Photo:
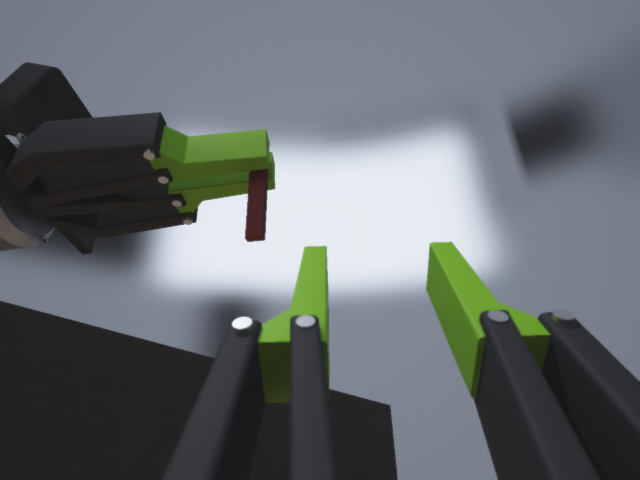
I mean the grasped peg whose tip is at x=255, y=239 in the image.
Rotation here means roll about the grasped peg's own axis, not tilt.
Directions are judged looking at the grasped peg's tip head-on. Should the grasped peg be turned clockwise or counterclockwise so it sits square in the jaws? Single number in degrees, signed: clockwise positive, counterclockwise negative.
4.0
